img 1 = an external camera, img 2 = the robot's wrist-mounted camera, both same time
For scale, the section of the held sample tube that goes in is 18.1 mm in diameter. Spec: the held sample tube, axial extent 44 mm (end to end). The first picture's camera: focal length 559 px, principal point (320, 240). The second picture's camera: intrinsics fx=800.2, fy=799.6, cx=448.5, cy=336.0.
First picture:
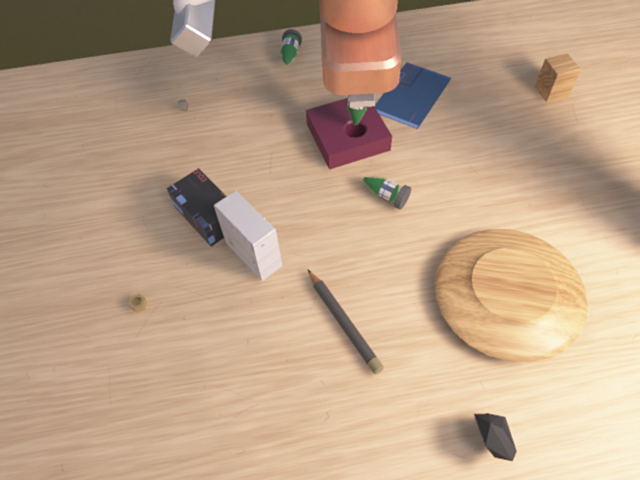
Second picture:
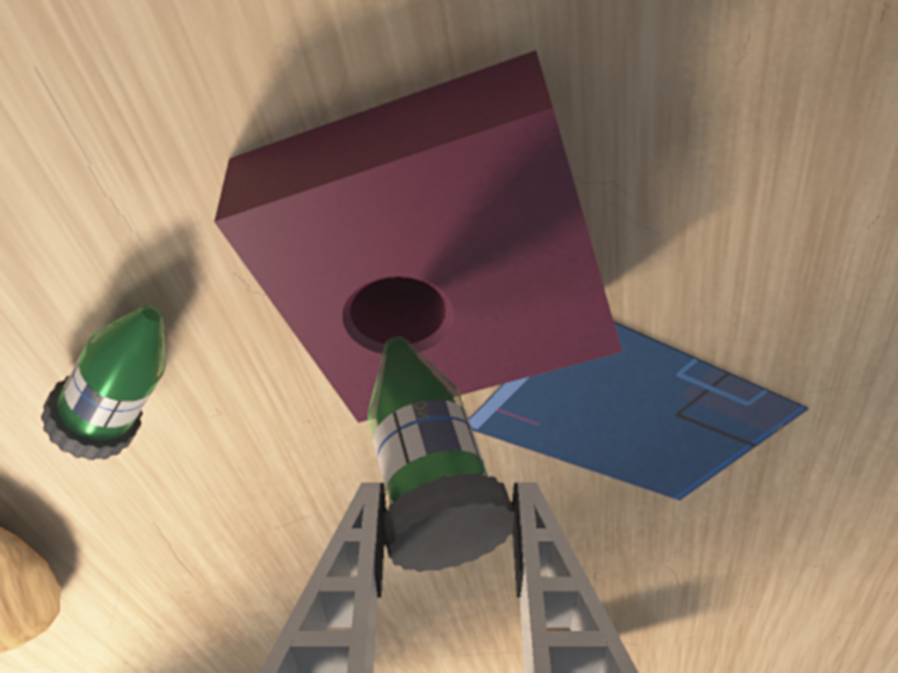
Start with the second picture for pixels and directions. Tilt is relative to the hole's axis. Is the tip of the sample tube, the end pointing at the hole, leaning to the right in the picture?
No
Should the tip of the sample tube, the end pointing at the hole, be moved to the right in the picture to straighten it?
Yes
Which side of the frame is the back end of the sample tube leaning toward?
Right
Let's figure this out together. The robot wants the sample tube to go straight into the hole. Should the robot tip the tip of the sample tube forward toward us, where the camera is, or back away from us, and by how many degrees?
Back away from us, 4 degrees.
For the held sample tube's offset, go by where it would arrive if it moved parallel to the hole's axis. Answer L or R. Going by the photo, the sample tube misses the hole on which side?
L
